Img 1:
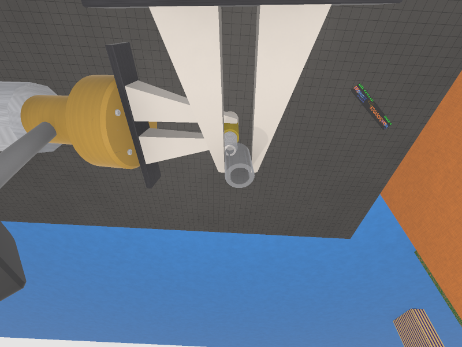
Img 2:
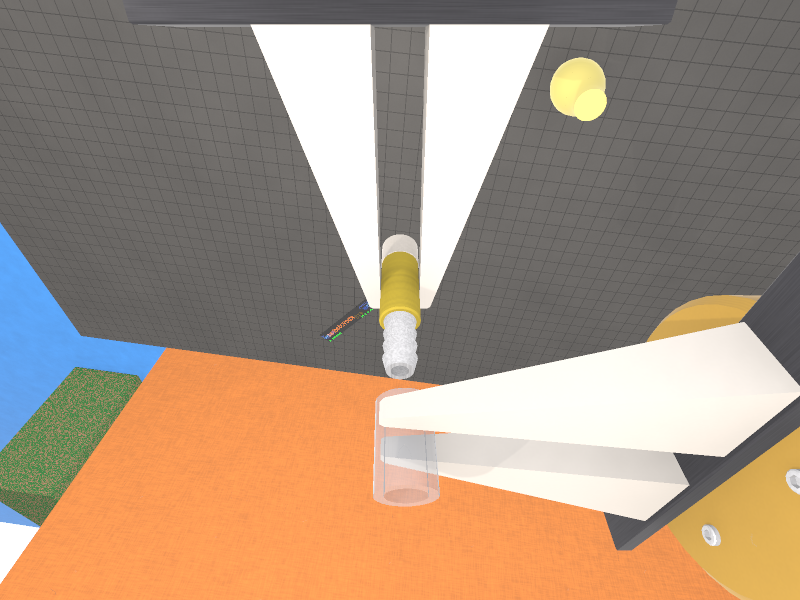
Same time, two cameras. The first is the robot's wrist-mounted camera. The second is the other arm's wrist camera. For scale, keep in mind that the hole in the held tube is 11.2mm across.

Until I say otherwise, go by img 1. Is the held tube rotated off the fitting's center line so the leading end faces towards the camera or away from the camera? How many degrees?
1° away

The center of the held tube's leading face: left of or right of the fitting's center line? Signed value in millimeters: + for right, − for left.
+4.7

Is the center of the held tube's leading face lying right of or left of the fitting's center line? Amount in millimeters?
4.7 mm right

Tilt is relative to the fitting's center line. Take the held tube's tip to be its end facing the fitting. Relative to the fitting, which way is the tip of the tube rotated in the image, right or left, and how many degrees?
Left, 2 degrees

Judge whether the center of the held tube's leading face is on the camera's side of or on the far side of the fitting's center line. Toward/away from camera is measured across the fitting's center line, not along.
Camera's side
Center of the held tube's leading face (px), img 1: [237, 154]
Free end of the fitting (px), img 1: [229, 150]
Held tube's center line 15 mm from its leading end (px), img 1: [238, 166]
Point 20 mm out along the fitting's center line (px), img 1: [229, 166]
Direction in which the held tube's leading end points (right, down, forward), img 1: [-0.04, -0.55, 0.84]
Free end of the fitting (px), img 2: [400, 371]
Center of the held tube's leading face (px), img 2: [404, 402]
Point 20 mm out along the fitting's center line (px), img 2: [400, 435]
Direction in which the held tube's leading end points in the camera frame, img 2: [-0.02, -0.73, 0.68]
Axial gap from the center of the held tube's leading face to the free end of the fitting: 7.4 mm
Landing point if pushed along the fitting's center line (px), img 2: [403, 380]
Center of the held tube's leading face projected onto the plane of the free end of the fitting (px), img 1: [236, 148]

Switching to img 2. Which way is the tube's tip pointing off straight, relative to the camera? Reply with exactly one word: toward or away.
toward

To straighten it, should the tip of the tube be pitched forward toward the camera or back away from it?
The tip should be pitched back away from the camera.
